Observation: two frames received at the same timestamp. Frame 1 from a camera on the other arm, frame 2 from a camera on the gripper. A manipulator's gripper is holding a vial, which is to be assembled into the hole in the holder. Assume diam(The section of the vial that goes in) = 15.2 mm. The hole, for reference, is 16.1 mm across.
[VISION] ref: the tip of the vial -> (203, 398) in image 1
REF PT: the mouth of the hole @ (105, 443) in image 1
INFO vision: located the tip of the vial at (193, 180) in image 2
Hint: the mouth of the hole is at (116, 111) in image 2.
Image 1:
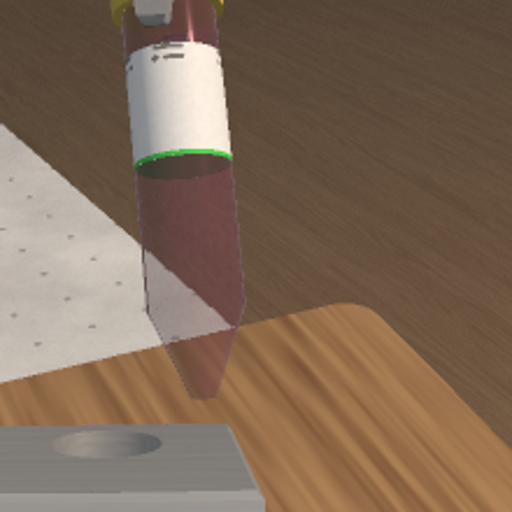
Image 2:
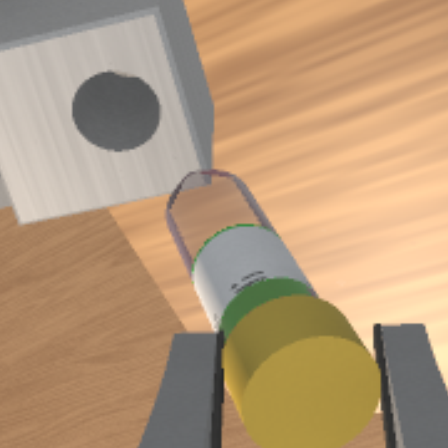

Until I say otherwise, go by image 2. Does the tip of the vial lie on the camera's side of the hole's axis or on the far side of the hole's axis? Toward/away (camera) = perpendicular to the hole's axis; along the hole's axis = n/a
Far side
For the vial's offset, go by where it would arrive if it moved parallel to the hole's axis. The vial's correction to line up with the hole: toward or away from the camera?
Toward
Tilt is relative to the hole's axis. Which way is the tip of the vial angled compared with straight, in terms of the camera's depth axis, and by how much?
Away from the camera, 9°
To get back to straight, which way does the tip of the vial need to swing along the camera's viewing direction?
Toward the camera
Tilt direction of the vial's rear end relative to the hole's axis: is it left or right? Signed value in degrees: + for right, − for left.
12
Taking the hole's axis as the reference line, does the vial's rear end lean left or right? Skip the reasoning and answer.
Right
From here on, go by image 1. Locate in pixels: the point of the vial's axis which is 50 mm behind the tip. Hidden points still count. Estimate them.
(175, 82)
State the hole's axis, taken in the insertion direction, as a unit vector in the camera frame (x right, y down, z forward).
[0.02, 0.99, 0.15]
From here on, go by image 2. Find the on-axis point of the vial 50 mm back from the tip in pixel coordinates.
(265, 313)
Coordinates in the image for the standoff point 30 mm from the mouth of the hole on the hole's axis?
(99, 197)
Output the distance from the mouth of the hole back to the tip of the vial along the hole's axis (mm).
4.2 mm
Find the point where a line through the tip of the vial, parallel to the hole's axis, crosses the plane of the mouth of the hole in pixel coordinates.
(194, 169)
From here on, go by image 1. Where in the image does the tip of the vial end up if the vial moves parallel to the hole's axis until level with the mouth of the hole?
(203, 425)
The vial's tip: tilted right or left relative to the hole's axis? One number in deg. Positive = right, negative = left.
4
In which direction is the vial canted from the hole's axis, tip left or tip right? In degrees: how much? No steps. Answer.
Right, 4°
